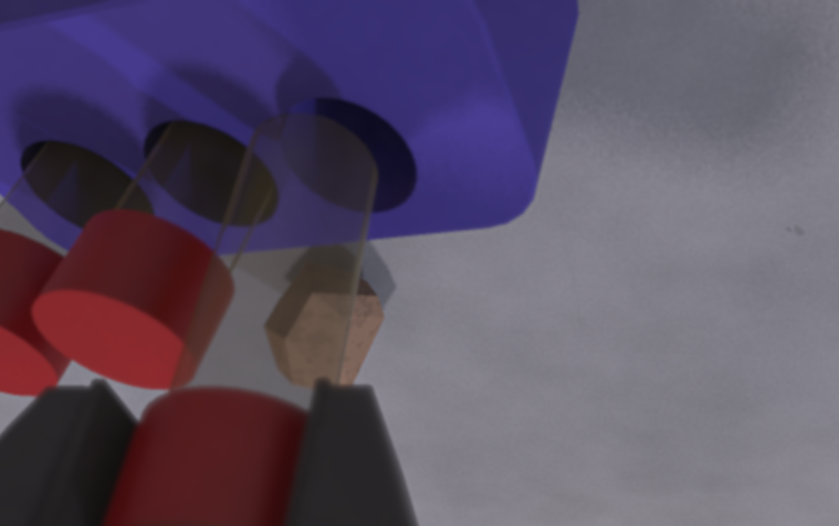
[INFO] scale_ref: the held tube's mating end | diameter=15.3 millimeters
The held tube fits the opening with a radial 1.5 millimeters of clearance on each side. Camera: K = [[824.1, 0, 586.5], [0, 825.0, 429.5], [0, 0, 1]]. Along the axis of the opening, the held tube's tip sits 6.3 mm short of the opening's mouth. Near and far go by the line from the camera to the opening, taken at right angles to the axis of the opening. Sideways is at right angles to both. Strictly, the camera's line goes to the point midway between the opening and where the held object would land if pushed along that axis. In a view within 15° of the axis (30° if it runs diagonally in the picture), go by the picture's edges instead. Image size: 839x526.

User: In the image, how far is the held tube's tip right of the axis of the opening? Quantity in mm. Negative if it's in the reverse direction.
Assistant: -3.5

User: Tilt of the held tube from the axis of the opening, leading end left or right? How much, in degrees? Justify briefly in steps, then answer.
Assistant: Leading end at [315, 161]
30 mm back along its center line: [267, 351]
If it were straight, that would be at [225, 348]
The difference has a component of 39.4 px right
At about 10.41 px/mm, that's 39.4 / 10.41 = 3.8 mm
Its rear end leans asin(3.8 / 30) = 7° that way, so its leading end points left
Answer: Left, 7°

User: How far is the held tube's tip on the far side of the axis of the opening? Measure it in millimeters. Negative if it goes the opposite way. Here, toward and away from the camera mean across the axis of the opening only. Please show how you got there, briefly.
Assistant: Leading end at [315, 161], opening at [348, 159]
Gap along the axis ≈ 6.3 mm
Pushed straight in, it lands at [330, 129]
Its miss has a component of 17.2 px toward the camera
Scale that way ≈ 5.63 px/mm
Offset = 17.2 / 5.63 = 3.1 mm
Answer: -3.1
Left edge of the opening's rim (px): [281, 122]
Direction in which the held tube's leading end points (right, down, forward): [-0.01, -0.84, 0.54]
